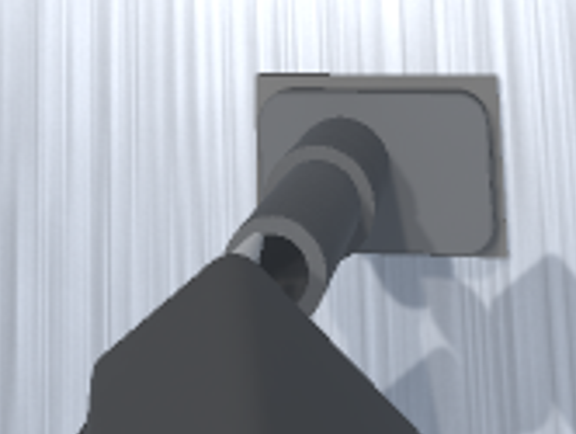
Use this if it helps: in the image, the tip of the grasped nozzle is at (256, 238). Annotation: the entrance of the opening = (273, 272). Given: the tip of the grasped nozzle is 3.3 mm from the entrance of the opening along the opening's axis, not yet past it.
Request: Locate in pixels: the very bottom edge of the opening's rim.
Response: (273, 311)

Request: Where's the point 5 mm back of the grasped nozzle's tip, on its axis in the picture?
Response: (250, 249)

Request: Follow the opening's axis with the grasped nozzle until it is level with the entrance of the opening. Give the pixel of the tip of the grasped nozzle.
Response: (261, 232)

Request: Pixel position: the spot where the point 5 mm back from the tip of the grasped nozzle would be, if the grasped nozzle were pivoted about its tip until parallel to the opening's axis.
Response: (248, 249)

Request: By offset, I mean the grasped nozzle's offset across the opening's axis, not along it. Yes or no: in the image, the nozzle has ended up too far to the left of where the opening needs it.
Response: Yes

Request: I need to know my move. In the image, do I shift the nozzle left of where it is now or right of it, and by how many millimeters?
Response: Right of it, 1.4 mm

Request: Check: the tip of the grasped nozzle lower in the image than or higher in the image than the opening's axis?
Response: Higher

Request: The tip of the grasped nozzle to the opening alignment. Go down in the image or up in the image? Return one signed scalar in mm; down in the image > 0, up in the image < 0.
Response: 4.4

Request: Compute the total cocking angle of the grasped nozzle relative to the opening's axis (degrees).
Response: 3
